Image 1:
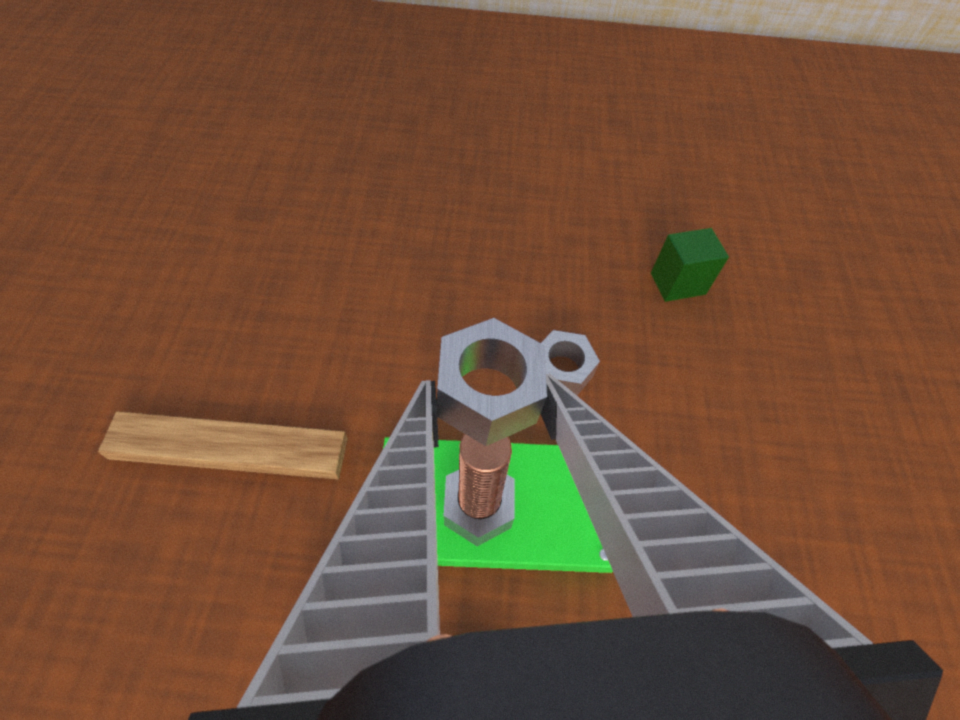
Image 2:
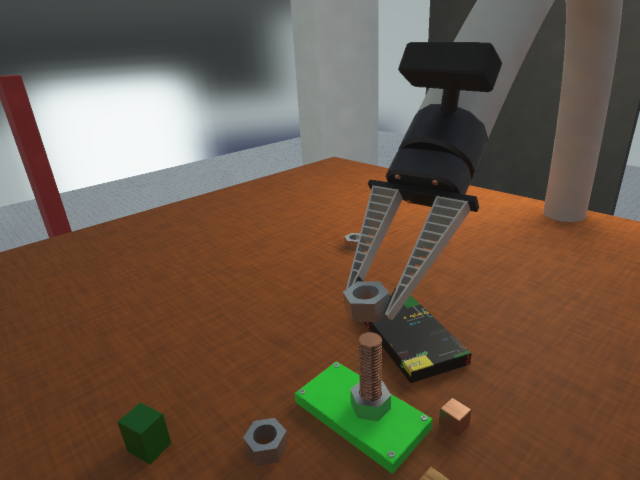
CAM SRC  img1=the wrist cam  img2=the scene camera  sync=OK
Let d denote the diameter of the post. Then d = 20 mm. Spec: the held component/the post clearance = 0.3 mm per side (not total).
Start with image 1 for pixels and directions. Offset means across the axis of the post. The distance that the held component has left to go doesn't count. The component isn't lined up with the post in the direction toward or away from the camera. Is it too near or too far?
Too far
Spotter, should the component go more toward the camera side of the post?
Yes
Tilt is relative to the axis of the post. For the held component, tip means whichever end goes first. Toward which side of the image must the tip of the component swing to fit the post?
Right
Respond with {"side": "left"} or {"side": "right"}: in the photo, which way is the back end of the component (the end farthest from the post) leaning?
{"side": "right"}
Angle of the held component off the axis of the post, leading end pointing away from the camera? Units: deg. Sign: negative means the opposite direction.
-3
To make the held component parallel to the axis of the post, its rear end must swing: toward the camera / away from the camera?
Toward
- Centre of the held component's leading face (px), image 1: [486, 395]
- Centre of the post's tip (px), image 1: [485, 446]
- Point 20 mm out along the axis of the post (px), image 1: [488, 423]
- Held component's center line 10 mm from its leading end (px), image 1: [490, 378]
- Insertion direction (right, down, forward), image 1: [-0.04, 0.52, 0.85]
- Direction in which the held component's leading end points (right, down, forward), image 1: [-0.10, 0.56, 0.82]
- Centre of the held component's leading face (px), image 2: [367, 310]
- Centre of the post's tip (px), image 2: [370, 339]
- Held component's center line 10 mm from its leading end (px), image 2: [366, 299]
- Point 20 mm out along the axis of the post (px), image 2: [370, 319]
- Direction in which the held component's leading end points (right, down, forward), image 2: [0.13, 0.90, 0.42]
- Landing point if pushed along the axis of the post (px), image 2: [367, 342]
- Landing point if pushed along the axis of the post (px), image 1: [482, 435]
